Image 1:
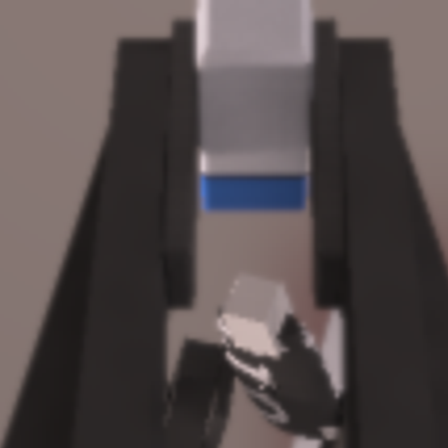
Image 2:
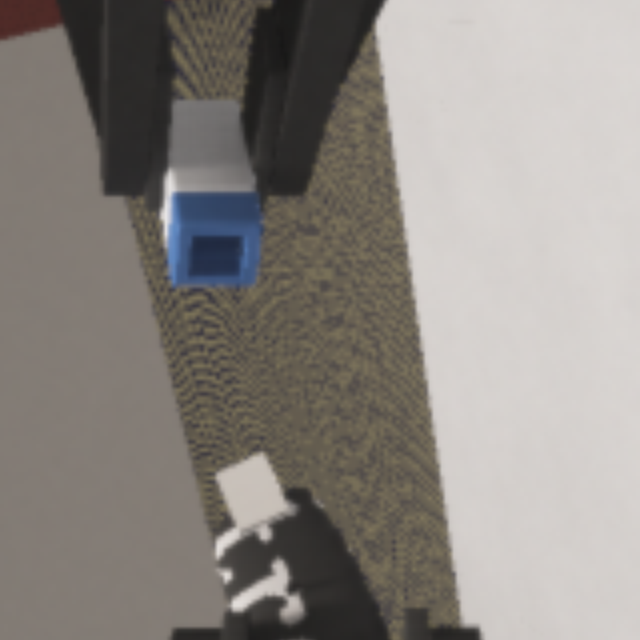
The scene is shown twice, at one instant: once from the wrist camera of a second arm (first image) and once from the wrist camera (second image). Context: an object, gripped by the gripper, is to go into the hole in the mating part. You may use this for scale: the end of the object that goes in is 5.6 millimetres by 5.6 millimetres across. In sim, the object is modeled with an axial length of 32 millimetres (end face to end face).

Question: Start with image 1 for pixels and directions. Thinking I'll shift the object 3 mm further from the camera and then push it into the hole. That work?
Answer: Not yet. That move goes the wrong way. Tilt the object's tail end 11.7° to the left, pivoting on its tip. Twist it 21.1° clockwise, as seen from its tail end. Move the object 3 mm nearer to the camera. Then guide it straight in.

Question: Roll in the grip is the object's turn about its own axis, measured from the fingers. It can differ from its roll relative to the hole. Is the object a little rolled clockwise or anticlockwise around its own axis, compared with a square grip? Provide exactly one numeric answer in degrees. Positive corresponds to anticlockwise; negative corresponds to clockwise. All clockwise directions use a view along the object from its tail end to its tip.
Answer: +12.5
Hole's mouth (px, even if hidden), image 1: [254, 170]
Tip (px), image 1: [251, 297]
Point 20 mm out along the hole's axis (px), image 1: [254, 277]
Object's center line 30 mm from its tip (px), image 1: [298, 414]
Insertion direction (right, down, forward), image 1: [0.00, -0.73, -0.68]
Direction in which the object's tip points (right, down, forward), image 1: [-0.20, -0.71, -0.67]
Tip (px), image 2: [245, 475]
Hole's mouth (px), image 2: [217, 257]
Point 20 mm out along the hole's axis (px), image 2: [239, 383]
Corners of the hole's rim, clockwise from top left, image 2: [191, 237], [246, 236], [241, 276], [188, 277]
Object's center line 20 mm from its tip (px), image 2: [312, 629]
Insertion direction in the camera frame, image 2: [-0.19, -0.78, 0.60]
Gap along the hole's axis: 30 mm
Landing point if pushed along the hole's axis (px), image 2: [212, 278]
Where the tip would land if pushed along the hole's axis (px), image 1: [251, 142]
